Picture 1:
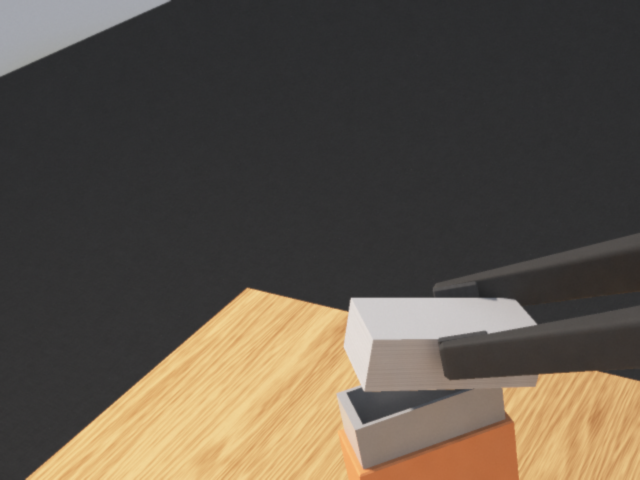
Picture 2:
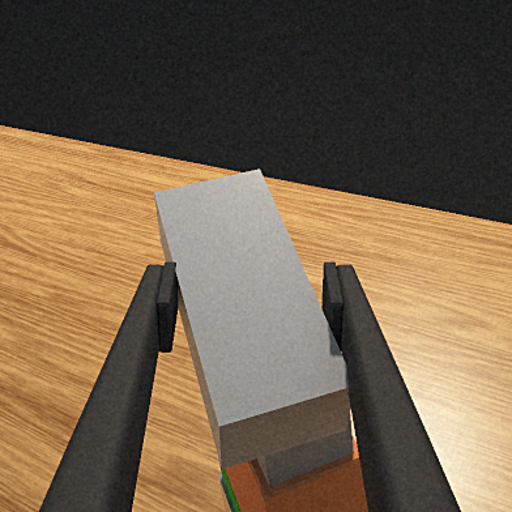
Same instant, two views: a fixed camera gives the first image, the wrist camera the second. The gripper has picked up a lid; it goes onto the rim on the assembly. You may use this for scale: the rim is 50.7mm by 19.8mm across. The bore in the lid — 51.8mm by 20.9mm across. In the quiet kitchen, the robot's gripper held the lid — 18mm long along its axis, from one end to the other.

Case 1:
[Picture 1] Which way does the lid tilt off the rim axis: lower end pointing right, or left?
left
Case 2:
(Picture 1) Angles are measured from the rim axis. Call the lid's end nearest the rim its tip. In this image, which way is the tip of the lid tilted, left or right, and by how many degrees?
Left, 17 degrees
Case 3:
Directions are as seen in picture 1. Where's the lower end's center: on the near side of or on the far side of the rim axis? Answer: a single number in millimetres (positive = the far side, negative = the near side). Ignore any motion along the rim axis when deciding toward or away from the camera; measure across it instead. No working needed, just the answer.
-3.5
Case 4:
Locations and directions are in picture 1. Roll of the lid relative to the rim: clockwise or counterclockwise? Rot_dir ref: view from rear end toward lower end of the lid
clockwise
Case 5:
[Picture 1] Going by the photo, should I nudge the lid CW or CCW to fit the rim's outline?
Nudge it 4° CCW.
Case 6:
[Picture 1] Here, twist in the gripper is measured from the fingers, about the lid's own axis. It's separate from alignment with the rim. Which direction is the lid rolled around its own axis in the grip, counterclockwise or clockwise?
counterclockwise
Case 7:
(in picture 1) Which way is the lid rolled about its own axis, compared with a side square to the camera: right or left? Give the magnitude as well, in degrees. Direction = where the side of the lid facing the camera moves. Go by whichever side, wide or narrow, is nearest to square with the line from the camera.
right, 26°
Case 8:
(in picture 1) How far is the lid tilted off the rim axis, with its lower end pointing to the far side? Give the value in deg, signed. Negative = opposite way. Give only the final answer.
-6
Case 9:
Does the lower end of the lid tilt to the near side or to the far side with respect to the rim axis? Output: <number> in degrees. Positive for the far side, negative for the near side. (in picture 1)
-6
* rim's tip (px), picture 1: (417, 386)
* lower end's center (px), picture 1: (437, 367)
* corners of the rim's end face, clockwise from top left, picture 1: (336, 393), (475, 346), (501, 379), (354, 430)
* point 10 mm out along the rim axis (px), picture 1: (413, 362)
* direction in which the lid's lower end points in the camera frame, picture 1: [-0.12, 0.91, 0.41]
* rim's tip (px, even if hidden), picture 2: (261, 334)
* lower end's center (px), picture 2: (243, 326)
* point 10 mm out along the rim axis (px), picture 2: (256, 301)
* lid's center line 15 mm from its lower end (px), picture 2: (242, 286)
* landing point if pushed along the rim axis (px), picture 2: (248, 359)
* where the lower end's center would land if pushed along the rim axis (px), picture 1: (441, 390)
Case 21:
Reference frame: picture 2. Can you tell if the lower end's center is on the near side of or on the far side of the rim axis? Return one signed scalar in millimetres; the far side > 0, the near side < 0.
-7.1
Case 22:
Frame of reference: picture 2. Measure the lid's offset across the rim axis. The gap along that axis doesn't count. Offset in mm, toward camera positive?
7.1 mm
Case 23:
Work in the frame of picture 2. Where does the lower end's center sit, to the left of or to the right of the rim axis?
left
